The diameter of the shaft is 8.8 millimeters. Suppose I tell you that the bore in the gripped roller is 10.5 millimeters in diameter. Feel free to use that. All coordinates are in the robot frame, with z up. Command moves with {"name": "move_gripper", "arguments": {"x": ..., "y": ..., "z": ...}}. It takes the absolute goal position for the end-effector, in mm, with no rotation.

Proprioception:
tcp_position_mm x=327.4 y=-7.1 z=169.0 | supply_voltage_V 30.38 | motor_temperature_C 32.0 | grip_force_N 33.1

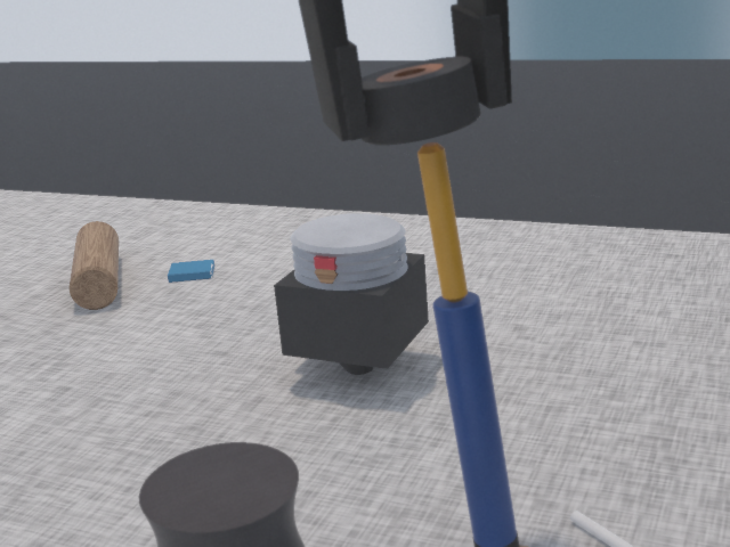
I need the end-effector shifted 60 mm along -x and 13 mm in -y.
{"name": "move_gripper", "arguments": {"x": 267.4, "y": -20.1, "z": 169.0}}

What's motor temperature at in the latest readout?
32.0 C
